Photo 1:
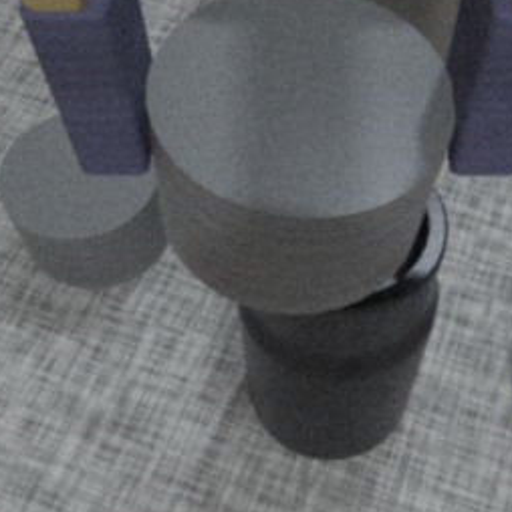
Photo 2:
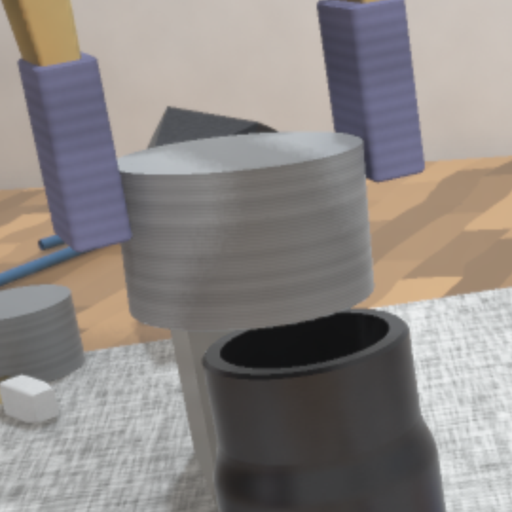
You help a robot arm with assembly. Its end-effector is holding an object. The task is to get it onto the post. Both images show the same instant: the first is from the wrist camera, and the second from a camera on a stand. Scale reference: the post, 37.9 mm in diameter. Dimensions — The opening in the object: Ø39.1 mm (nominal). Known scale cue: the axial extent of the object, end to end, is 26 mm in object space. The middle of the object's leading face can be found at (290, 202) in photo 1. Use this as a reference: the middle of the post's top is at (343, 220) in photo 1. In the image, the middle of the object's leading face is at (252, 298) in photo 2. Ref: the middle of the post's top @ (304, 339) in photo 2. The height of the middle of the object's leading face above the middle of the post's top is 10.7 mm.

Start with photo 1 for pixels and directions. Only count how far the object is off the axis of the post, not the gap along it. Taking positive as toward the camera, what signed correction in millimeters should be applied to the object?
-4 mm

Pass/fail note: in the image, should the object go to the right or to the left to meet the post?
To the right

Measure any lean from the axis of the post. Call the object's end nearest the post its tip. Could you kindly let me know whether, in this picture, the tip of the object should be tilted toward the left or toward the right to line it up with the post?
The tip should be tilted toward the right.

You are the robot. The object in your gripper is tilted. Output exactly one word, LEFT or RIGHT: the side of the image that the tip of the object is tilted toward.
LEFT

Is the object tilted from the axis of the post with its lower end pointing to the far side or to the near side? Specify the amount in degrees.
1° to the near side
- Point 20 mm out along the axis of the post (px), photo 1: (349, 147)
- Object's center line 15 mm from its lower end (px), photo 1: (297, 141)
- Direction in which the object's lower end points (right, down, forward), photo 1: [-0.07, 0.47, 0.88]
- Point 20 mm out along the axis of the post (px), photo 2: (286, 231)
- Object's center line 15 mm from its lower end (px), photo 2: (243, 213)
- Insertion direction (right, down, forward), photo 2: [0.15, 0.92, 0.35]
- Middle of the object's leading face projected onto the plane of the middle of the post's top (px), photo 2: (262, 357)
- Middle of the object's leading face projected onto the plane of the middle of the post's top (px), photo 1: (290, 238)

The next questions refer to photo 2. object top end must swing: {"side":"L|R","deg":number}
{"side":"L","deg":4}

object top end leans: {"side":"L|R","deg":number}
{"side":"R","deg":4}
